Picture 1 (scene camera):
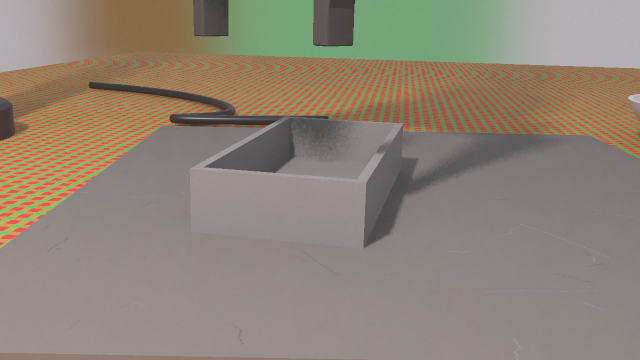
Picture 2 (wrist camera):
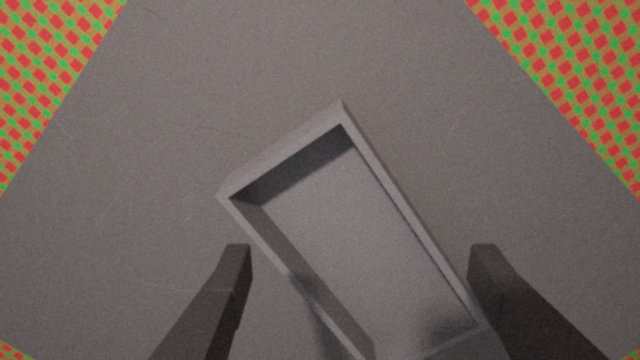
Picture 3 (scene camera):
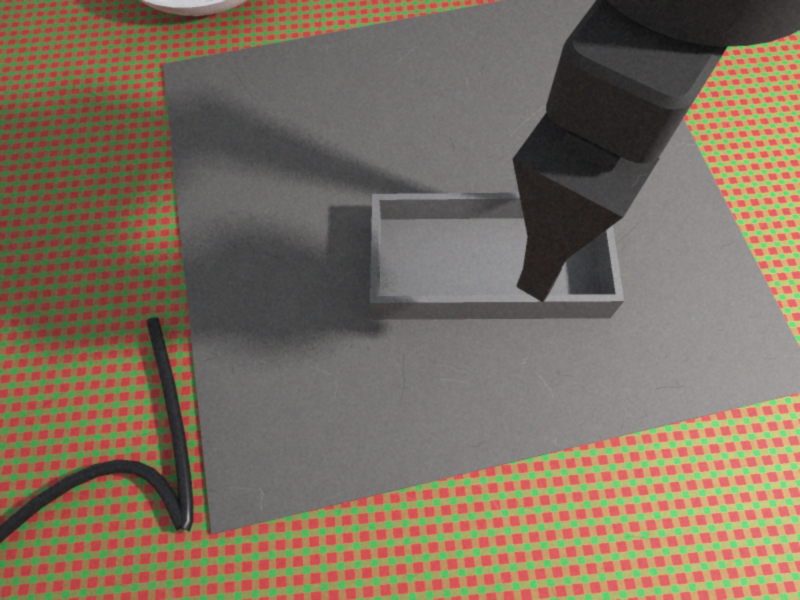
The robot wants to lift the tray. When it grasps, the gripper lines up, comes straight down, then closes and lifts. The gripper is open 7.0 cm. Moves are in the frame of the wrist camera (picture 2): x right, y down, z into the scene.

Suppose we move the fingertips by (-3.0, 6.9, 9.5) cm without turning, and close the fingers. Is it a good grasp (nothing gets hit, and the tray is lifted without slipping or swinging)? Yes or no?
No

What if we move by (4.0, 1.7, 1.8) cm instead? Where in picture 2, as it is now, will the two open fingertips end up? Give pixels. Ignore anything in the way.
(368, 296) and (558, 296)

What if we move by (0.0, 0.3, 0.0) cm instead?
(252, 269) and (468, 270)
